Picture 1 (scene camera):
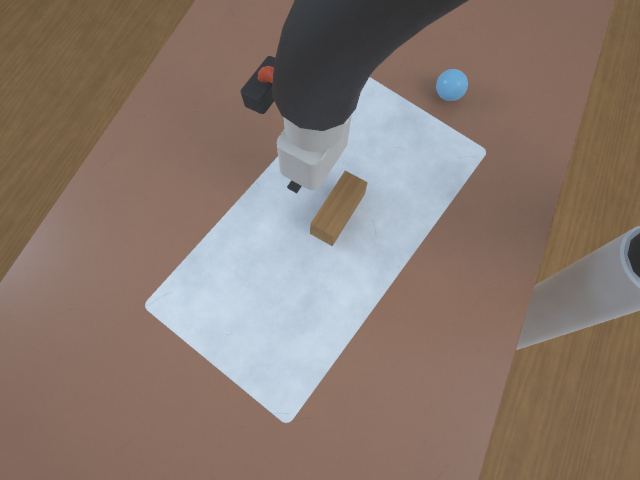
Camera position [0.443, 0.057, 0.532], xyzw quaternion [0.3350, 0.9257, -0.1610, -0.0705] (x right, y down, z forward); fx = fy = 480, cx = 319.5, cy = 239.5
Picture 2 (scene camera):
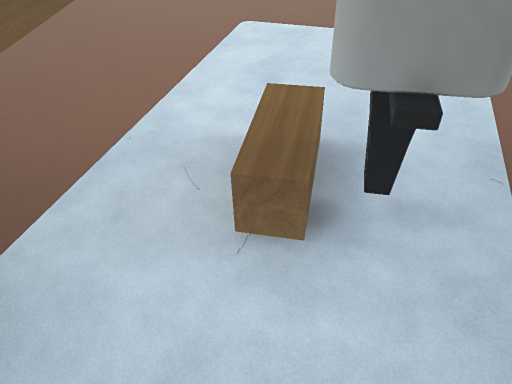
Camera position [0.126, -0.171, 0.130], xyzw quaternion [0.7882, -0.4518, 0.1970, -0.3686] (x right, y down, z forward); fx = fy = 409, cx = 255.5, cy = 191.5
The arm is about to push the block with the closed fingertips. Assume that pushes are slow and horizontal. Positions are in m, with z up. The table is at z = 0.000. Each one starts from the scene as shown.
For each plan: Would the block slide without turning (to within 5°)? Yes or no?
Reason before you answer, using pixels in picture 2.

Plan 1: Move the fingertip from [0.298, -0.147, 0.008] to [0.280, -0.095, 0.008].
Center of mass: [283, 153]
Path: [399, 166] to [288, 155]
Looking along the push, its line passes 0.011 m right of the center of mass.
Pushing on the right turns it counterclockwise.
Answer: No

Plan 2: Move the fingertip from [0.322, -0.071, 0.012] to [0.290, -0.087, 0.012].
Center of mass: [283, 153]
Path: [285, 101] to [284, 133]
The line of the push goes through the center of mass.
That leaves almost no lever to turn it.
Answer: Yes

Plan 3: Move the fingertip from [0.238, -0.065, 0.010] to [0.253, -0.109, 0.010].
Center of mass: [283, 153]
Path: [192, 178] to [289, 189]
Looking along the push, its line passes 0.019 m right of the center of mass.
Pushing on the right turns it counterclockwise.
Answer: No

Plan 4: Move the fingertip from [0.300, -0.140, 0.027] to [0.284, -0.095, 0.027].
Center of mass: [283, 153]
Path: [394, 126] to [294, 118]
Looking along the push, its line passes 0.015 m right of the center of mass.
Pushing on the right turns it counterclockwise.
Answer: No

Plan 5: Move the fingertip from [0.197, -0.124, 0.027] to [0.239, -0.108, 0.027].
Center of mass: [283, 153]
Path: [250, 262] to [272, 177]
The line of the push goes through the center of mass.
That leaves almost no lever to turn it.
Answer: Yes
